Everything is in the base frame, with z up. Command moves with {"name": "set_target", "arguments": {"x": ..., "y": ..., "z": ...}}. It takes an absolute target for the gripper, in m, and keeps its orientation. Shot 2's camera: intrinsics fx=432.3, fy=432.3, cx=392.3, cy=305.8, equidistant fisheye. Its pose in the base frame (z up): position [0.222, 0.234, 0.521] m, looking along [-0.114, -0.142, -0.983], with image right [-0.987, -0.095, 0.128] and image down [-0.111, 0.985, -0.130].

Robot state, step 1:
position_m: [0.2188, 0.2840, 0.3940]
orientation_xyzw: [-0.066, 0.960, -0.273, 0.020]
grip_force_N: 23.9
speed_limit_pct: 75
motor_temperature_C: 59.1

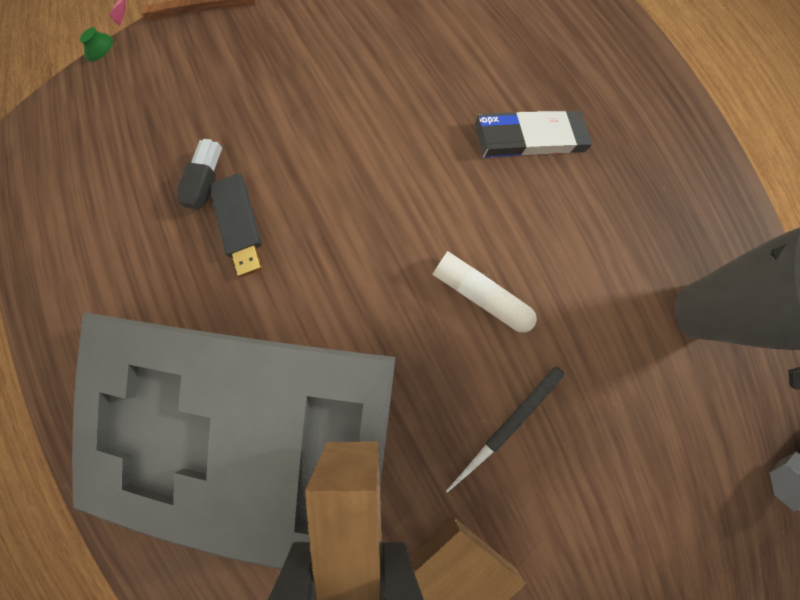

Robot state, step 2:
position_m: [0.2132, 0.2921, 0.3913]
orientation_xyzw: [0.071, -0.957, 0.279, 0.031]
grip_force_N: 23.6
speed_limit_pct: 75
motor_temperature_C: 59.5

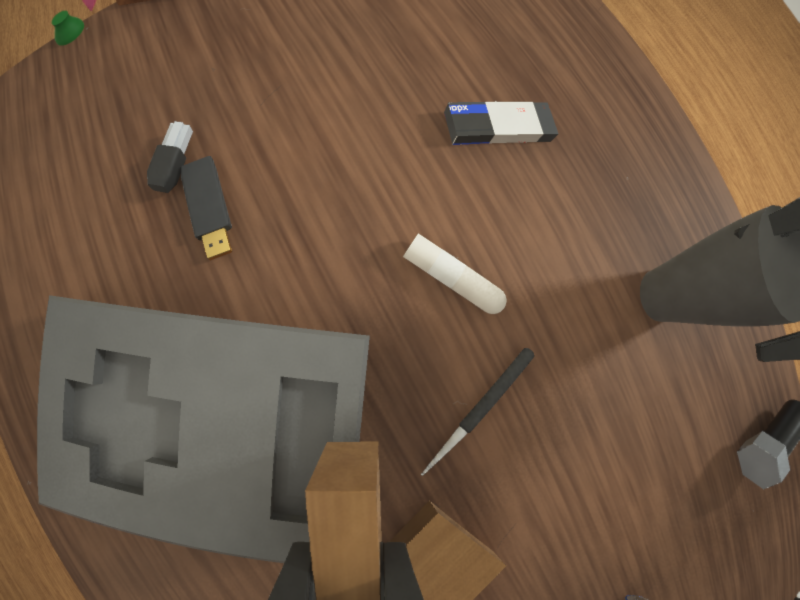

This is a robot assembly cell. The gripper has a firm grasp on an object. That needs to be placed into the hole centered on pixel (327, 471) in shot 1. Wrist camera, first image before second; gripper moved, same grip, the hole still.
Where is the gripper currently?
[0.2132, 0.2921, 0.3913]

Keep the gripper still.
{"name": "set_target", "arguments": {"x": 0.2132, "y": 0.2921, "z": 0.3913}}
